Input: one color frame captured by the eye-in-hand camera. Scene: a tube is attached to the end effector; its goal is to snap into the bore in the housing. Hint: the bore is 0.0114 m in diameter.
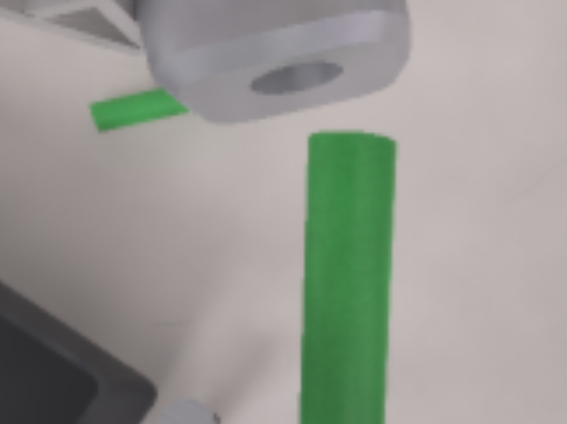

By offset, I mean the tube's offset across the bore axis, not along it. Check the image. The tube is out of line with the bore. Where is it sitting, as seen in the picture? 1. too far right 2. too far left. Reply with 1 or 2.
1
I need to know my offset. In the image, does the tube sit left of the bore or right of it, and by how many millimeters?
Right of it, 5.0 mm
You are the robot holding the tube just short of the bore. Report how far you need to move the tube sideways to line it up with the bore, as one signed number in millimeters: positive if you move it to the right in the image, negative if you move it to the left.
-5.0 mm
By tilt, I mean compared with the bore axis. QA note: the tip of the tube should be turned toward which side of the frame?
Left
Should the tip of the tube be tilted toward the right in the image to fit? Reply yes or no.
no
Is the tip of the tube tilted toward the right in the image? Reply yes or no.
yes
